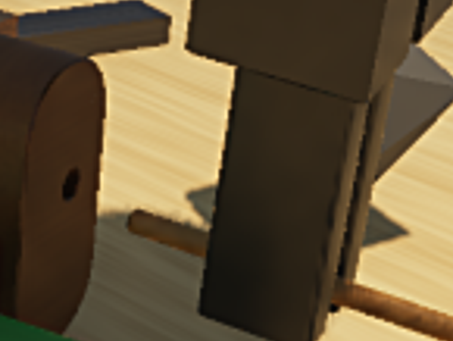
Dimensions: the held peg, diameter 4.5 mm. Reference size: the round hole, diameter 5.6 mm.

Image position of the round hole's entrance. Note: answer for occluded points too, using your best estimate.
(71, 184)

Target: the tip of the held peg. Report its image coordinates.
(130, 219)

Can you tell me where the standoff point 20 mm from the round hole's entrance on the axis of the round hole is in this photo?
(173, 217)

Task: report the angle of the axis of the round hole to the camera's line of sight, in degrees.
64 degrees

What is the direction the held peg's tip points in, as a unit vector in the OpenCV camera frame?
[-0.85, -0.26, 0.45]

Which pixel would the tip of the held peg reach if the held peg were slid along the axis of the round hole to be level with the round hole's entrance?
(75, 201)

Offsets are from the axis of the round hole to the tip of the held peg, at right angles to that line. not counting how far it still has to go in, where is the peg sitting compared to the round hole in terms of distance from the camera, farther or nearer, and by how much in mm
farther, 3.3 mm

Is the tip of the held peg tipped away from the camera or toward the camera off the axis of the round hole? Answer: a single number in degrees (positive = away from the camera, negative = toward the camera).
-6

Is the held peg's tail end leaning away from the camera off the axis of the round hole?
Yes

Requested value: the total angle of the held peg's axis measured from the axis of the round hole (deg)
7 degrees
